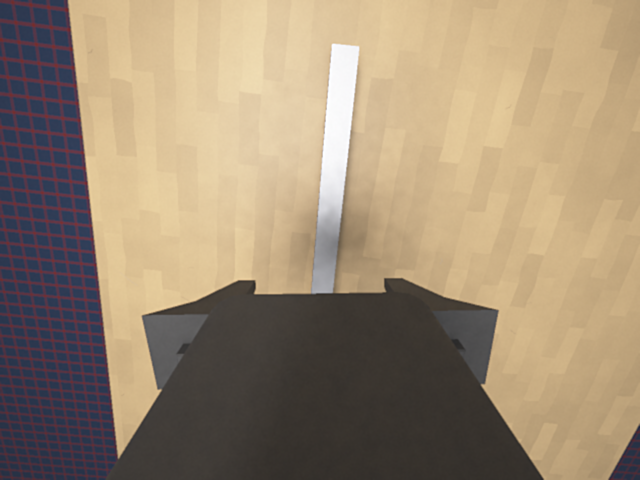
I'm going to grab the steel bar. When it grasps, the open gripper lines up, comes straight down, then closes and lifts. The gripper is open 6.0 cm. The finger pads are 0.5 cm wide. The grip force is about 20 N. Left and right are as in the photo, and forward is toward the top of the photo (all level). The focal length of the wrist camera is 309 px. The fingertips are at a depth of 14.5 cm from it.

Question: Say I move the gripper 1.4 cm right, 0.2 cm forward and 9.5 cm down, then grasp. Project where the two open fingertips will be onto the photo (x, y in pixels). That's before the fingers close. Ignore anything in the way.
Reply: [297, 225] and [376, 224]

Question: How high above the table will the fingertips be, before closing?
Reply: 1.0 cm

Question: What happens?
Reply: It's held firmly, and lifts cleanly.

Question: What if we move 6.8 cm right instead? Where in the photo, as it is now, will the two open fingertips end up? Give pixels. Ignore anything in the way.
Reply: [400, 282] and [527, 281]

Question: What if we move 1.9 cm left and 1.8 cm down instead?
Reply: [226, 268] and [340, 266]
